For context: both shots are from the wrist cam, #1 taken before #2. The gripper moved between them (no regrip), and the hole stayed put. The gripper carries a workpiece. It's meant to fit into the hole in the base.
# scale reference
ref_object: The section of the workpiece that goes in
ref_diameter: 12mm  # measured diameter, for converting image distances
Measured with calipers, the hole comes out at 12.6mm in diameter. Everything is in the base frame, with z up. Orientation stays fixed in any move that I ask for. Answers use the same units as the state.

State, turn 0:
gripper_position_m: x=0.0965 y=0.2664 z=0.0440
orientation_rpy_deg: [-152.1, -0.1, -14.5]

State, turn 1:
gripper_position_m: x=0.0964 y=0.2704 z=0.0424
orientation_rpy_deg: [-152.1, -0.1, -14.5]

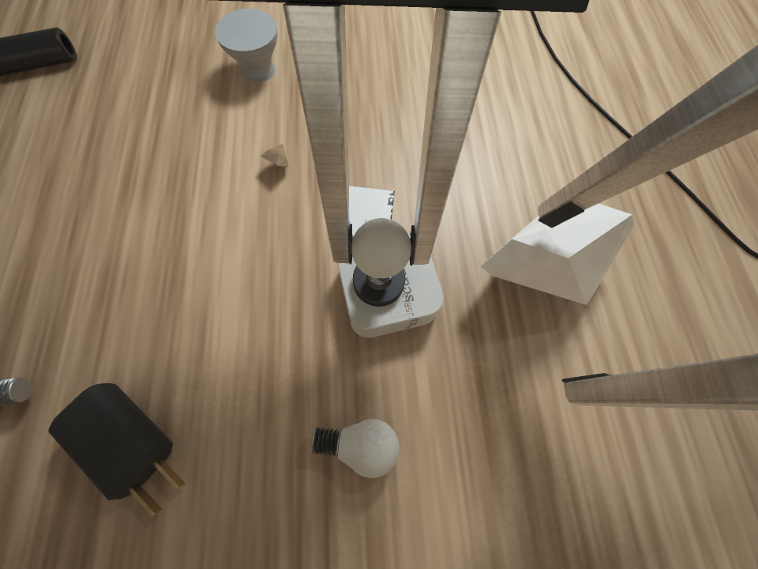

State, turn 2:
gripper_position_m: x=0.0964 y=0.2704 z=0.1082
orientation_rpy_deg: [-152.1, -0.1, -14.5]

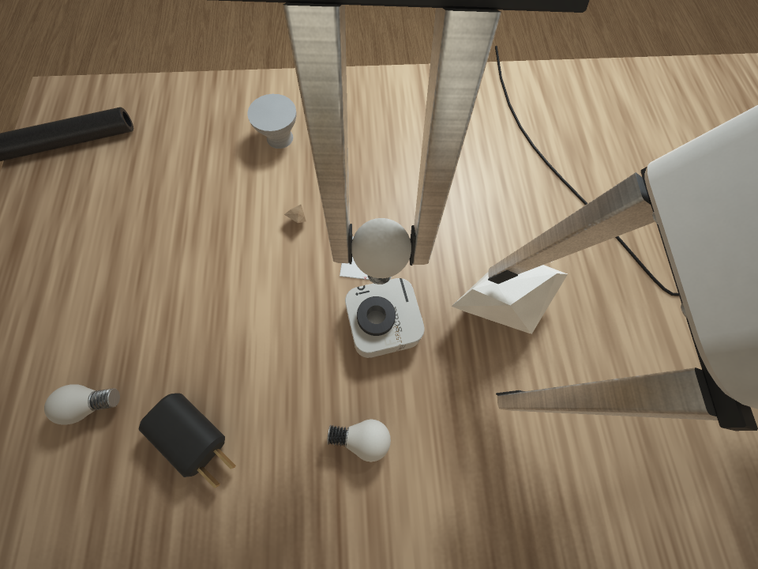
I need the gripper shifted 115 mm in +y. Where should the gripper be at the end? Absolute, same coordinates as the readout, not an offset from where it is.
x=0.0964 y=0.3854 z=0.1082
